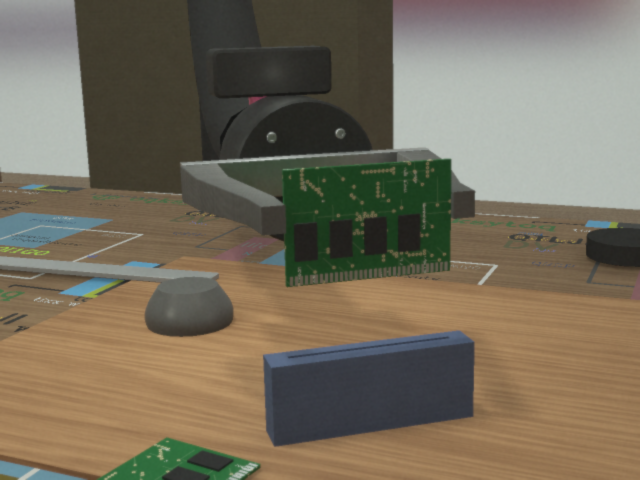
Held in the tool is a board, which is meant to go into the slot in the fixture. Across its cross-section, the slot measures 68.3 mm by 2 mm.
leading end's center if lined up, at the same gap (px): [369, 278]
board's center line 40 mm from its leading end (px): [368, 178]
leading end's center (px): [369, 278]
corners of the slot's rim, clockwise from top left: [289, 356], [446, 336], [448, 338], [290, 358]
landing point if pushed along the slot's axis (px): [370, 347]
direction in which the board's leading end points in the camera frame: [0.02, 0.97, 0.24]
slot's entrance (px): [370, 347]
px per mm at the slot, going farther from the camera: 0.9
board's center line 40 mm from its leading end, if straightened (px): [368, 178]
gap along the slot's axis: 28.7 mm
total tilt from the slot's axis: 0°
